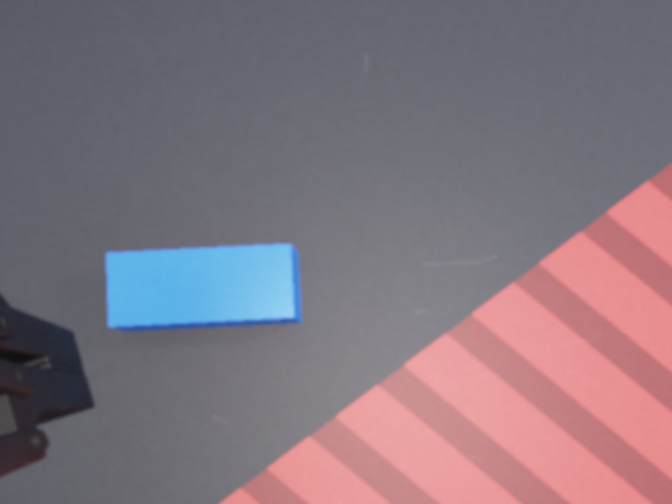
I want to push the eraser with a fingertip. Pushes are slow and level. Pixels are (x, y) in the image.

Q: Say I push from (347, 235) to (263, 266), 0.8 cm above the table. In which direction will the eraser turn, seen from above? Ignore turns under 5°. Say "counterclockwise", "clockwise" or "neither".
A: neither

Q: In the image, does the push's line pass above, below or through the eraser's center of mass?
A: Through it

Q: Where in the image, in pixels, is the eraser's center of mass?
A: (206, 289)

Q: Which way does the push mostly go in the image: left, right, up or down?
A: left
